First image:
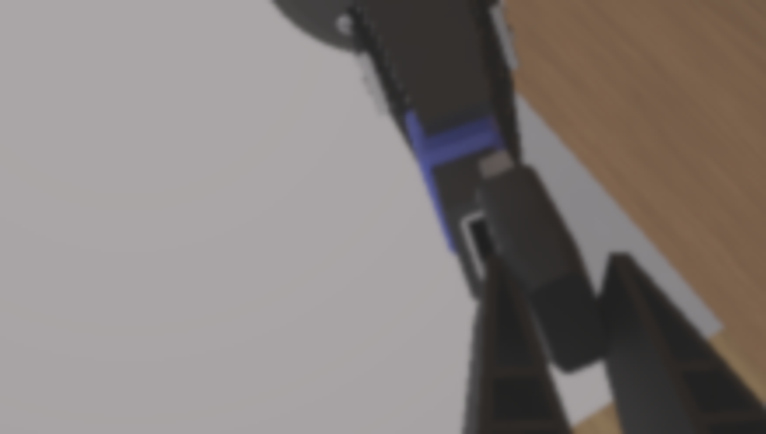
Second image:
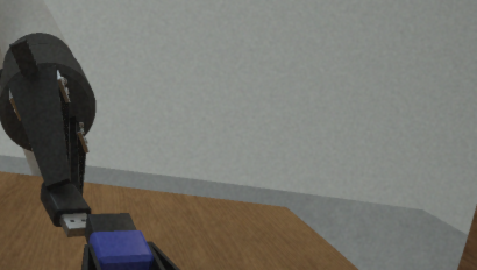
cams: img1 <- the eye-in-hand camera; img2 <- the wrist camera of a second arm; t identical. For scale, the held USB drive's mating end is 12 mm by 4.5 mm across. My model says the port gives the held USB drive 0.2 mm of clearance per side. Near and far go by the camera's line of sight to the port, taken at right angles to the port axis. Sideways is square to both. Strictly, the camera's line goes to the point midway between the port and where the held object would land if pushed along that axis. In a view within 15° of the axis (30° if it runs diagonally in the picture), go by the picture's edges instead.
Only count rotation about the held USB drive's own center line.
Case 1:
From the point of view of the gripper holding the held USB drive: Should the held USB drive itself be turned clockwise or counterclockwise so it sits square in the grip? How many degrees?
clockwise, 27 deg
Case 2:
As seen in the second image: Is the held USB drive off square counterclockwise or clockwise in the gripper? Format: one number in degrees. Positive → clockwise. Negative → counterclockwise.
+27
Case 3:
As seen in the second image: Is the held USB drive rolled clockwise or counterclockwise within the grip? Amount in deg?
clockwise, 27 deg
